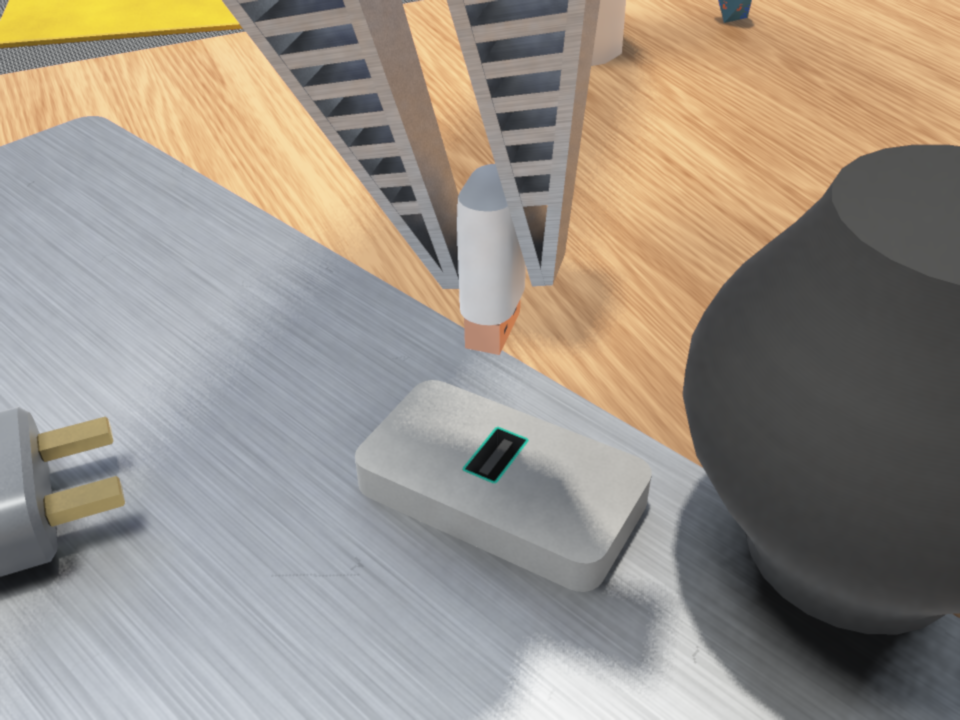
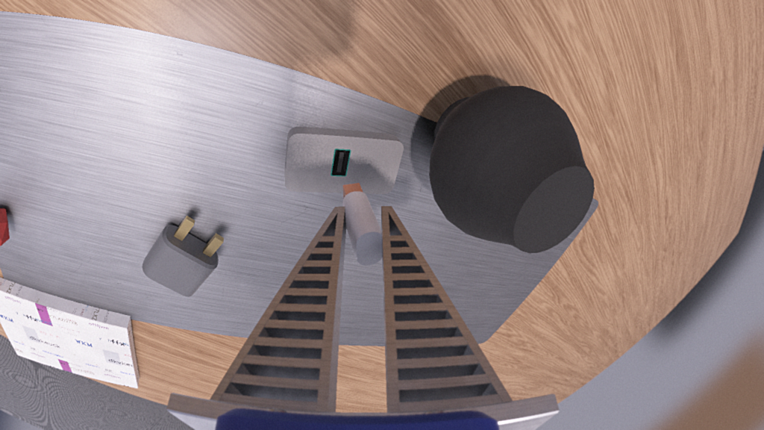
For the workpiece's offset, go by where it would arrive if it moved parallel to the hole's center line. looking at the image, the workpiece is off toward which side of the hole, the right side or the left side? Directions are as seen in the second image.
the left side
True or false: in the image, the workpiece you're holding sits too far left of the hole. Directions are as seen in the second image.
True
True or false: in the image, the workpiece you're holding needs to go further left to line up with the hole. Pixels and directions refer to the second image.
False
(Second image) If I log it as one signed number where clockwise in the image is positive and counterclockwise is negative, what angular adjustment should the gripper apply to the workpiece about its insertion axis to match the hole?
11.9°
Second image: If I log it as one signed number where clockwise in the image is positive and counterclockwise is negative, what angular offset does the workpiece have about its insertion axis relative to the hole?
-11.9°
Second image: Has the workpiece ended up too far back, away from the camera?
No
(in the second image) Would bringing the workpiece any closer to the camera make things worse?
Yes
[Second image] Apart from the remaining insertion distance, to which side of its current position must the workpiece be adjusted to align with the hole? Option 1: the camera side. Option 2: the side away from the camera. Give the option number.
2
